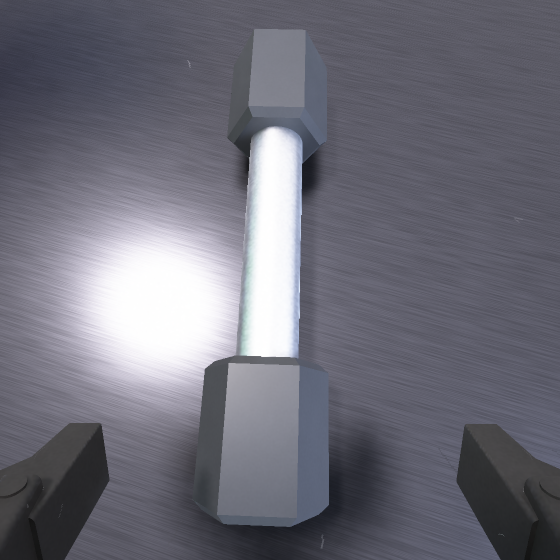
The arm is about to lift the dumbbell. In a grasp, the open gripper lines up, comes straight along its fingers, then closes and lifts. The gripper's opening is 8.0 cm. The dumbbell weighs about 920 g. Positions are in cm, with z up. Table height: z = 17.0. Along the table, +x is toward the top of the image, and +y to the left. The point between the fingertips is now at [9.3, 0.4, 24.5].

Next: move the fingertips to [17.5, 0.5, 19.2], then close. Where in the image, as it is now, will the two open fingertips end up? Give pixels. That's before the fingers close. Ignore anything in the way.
[185, 231] and [375, 231]

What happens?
It's held firmly, and lifts cleanly.

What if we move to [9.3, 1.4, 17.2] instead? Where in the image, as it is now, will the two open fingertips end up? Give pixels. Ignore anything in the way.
[158, 436] and [357, 437]

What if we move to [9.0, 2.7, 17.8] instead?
[119, 446] and [327, 447]
